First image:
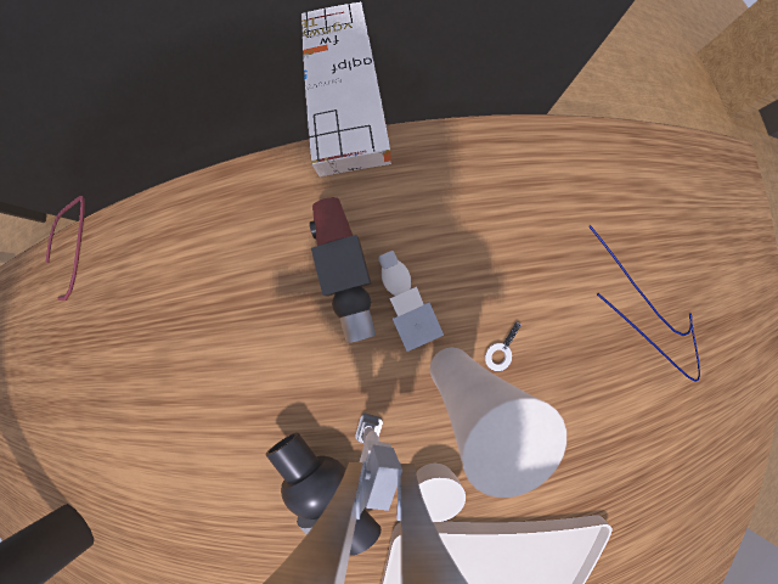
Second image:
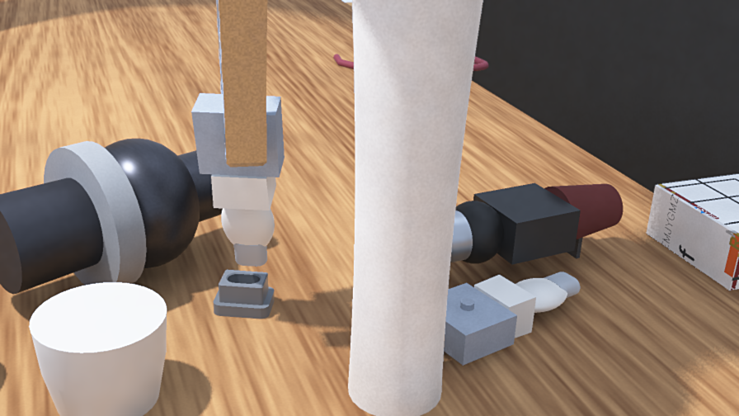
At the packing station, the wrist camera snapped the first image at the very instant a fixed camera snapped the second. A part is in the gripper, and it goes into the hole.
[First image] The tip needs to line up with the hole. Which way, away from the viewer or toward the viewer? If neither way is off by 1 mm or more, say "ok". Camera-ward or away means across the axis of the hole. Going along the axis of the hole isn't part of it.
away

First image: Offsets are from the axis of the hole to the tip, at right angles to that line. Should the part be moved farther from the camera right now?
Yes

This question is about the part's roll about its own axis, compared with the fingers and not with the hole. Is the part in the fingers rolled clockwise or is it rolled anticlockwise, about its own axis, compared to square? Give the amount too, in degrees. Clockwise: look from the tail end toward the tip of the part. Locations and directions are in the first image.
clockwise, 15°

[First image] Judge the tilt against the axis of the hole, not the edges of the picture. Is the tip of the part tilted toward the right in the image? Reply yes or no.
no

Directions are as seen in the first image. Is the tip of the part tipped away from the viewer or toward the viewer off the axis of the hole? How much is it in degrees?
toward, 1°
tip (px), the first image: (368, 434)
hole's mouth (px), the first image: (367, 433)
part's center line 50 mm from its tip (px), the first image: (380, 479)
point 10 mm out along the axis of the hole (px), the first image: (366, 440)
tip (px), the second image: (251, 260)
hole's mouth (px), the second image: (243, 277)
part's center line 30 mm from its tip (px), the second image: (244, 186)
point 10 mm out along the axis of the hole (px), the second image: (242, 251)
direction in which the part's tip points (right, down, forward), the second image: [-0.01, 0.80, 0.60]
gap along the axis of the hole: 7 mm
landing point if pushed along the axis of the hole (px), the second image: (252, 278)
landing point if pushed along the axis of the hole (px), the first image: (369, 430)
